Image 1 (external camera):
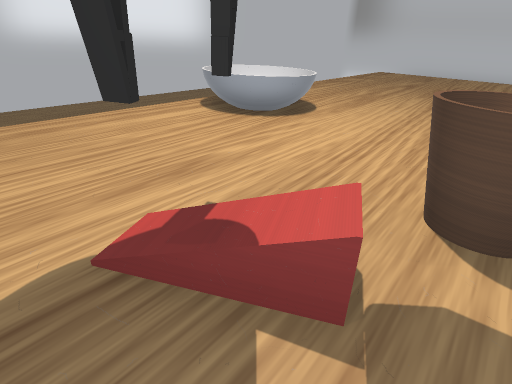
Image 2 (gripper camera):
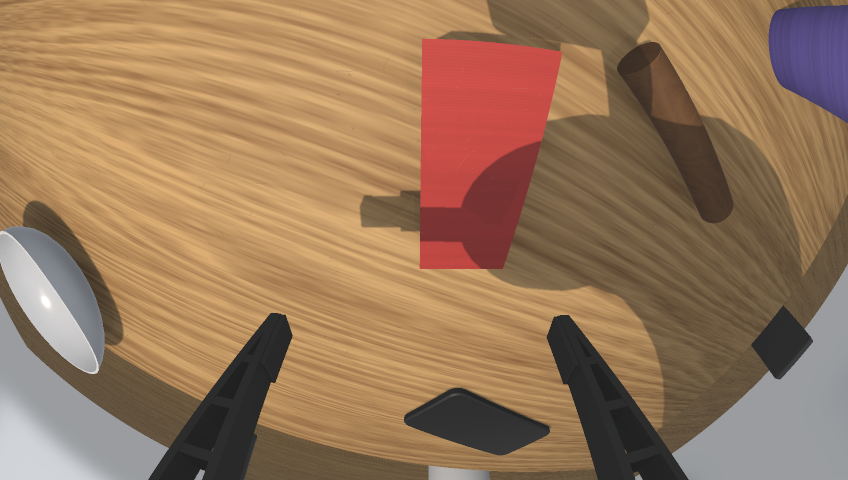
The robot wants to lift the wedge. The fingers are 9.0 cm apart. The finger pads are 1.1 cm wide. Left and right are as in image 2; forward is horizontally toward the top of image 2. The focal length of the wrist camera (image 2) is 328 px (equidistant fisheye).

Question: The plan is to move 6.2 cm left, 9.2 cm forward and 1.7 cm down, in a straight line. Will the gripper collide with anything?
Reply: No

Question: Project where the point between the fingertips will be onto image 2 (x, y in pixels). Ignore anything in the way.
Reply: (213, 46)

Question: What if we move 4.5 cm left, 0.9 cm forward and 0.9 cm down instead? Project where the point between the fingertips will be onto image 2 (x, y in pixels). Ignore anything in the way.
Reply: (292, 291)

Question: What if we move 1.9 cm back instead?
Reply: (420, 365)

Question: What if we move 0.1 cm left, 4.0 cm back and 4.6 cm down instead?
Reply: (418, 320)

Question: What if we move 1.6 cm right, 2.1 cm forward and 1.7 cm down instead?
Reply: (466, 246)
